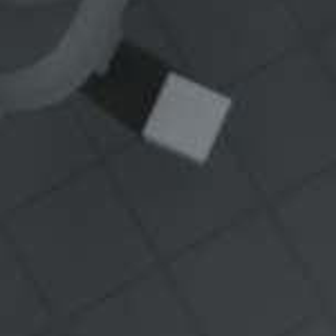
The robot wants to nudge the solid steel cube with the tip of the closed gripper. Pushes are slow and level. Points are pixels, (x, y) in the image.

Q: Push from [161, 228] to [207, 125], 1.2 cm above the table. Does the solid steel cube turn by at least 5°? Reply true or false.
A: true
